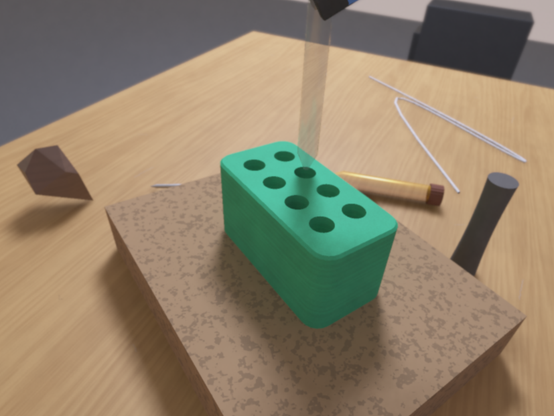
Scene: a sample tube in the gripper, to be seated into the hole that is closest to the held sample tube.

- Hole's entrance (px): (305, 172)
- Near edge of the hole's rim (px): (304, 178)
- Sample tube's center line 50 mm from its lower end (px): (314, 76)
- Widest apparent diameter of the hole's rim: 22 px
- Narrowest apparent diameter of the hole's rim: 12 px
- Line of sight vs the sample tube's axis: 58.7°
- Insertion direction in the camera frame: [-0.08, 0.76, 0.64]
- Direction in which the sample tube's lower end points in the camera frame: [-0.07, 0.76, 0.64]
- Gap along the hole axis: 0.9 mm
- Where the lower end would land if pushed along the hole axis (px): (305, 170)
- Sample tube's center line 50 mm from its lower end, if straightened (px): (314, 76)
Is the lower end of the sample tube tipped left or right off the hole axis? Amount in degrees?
Right, 0.3°
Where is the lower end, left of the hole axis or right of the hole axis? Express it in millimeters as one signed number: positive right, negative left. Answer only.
0.3
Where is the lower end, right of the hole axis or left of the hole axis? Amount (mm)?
Right, 0.3 mm
